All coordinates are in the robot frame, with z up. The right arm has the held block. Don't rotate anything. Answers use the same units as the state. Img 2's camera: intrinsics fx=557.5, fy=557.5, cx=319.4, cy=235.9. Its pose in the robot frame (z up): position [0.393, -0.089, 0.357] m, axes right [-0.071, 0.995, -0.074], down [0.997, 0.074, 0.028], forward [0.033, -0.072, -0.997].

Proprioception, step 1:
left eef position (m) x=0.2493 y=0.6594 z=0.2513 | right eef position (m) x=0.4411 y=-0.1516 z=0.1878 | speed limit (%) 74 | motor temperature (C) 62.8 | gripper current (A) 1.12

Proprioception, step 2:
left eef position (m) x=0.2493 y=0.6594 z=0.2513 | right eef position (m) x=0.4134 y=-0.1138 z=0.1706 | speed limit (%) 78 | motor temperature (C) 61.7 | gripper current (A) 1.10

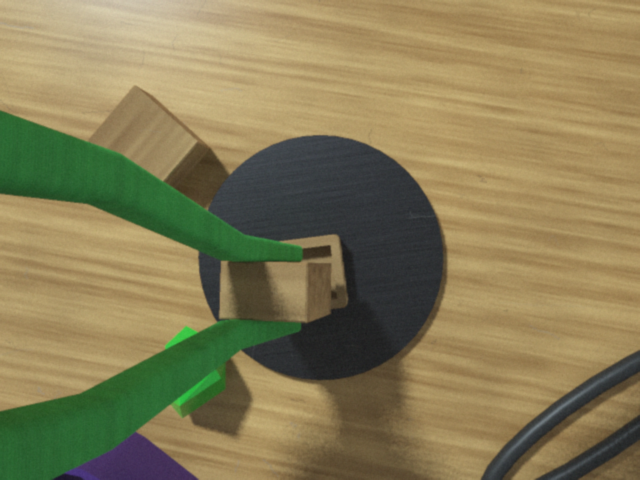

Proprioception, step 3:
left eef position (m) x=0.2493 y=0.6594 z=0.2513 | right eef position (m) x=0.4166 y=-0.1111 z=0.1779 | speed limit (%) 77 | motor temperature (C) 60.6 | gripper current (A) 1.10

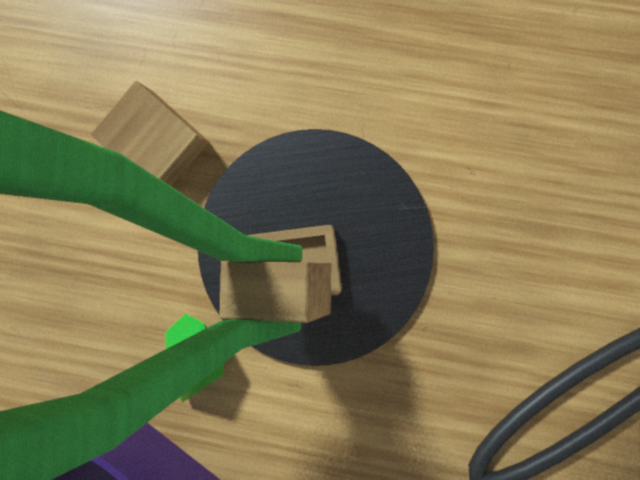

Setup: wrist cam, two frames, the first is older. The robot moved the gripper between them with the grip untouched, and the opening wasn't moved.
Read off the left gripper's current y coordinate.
0.6594 m

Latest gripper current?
1.10 A

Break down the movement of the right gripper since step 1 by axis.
x=-0.0245 y=0.0405 z=-0.0099

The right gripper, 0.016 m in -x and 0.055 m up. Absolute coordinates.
x=0.4006 y=-0.1111 z=0.2329
